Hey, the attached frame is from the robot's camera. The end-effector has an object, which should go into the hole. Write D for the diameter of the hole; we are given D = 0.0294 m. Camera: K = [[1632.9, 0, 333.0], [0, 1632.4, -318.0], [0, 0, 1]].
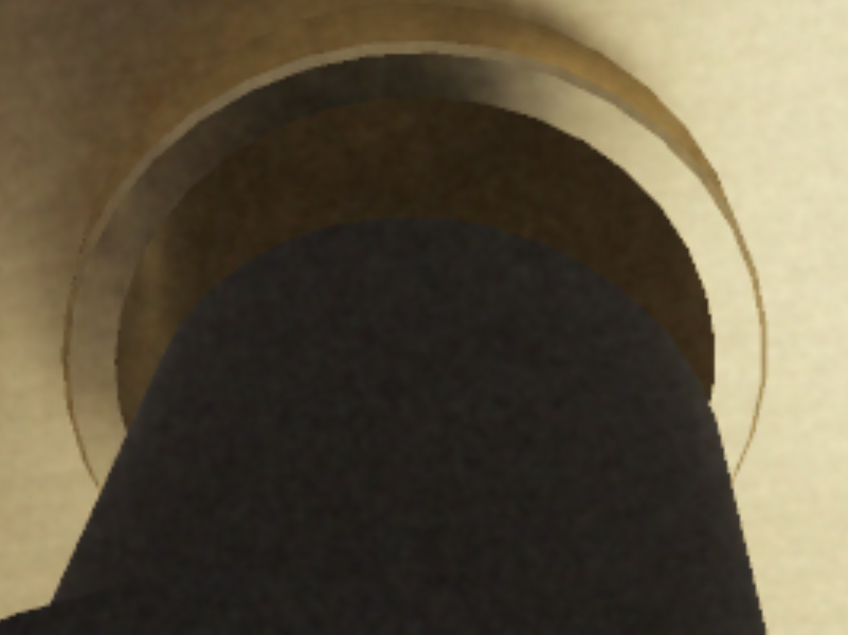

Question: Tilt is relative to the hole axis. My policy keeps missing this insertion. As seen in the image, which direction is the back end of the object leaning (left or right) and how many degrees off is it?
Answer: Left, 7 degrees

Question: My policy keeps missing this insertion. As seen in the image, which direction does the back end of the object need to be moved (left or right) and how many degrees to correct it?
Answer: Right, 7 degrees
